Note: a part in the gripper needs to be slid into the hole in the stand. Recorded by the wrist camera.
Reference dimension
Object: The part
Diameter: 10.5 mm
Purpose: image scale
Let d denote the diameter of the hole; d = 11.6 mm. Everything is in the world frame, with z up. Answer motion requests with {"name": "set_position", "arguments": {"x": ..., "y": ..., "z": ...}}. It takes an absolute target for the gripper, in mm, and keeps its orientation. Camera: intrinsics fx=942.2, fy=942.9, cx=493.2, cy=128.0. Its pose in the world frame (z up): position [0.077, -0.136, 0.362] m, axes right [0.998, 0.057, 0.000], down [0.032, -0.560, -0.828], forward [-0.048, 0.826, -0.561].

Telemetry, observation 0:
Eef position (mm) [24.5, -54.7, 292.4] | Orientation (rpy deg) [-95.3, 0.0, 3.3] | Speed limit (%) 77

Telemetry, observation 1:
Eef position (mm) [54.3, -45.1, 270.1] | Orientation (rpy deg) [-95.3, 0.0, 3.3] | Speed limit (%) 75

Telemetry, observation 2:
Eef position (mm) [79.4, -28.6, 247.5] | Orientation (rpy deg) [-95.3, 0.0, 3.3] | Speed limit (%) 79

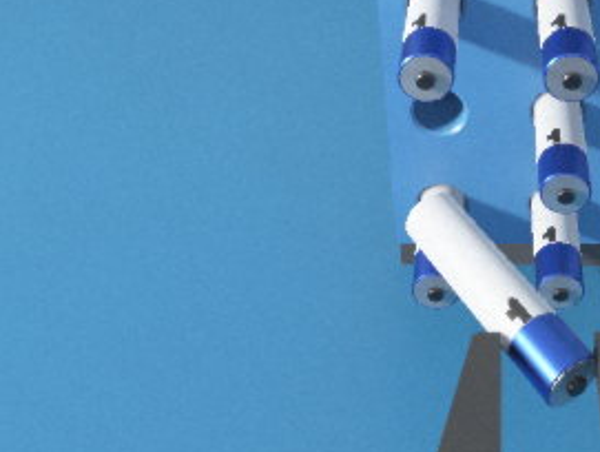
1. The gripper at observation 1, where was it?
[54.3, -45.1, 270.1]
